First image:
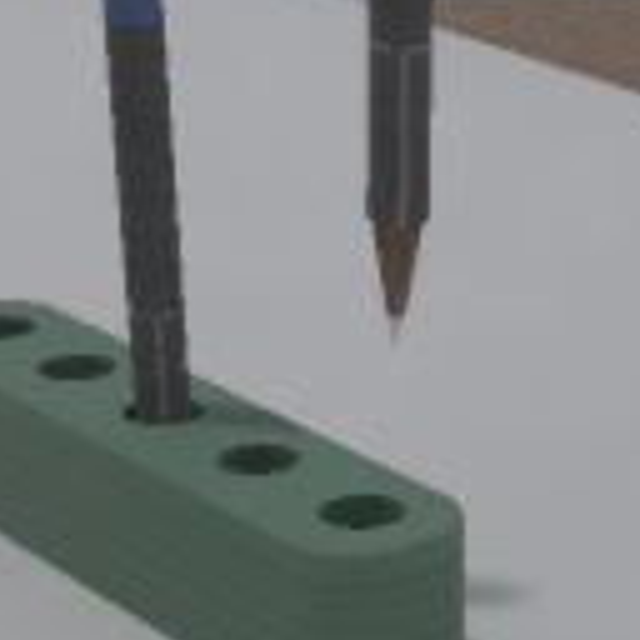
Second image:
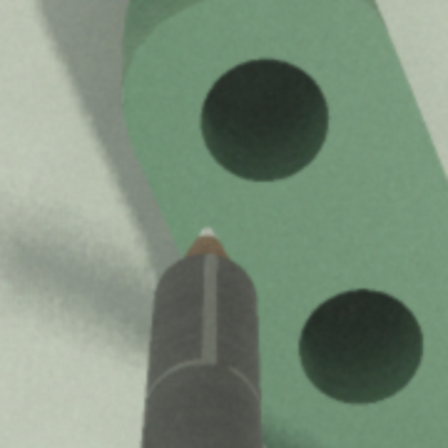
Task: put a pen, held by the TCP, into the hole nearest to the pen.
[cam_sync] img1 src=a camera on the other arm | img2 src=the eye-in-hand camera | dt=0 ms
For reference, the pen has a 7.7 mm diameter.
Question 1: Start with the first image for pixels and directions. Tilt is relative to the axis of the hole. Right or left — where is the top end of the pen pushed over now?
It is pushed over to the right.

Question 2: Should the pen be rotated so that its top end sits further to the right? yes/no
no

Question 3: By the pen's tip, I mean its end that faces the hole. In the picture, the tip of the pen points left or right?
left

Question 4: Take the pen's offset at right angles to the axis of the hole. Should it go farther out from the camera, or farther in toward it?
Farther in toward the camera, 4 mm.

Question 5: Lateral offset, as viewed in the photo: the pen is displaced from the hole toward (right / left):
Right

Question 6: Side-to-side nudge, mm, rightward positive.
-5 mm
